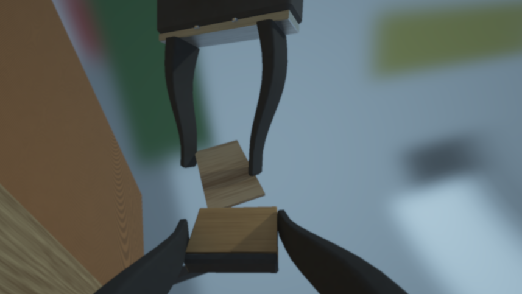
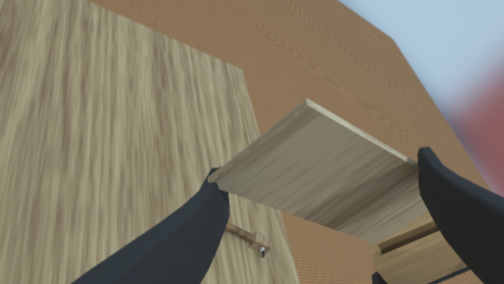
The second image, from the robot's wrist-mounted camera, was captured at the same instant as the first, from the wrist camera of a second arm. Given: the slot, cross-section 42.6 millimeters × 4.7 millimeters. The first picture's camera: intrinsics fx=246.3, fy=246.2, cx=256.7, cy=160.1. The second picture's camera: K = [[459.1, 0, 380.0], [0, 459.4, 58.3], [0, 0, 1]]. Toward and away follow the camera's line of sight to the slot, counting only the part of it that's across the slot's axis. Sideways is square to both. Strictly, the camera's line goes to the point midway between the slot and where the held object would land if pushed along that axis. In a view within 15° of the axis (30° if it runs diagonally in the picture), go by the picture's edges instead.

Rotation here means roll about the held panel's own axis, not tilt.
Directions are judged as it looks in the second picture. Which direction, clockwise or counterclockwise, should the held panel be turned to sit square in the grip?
Clockwise
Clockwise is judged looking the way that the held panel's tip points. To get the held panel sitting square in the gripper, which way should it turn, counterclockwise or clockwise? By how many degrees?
Clockwise, 6.6 degrees
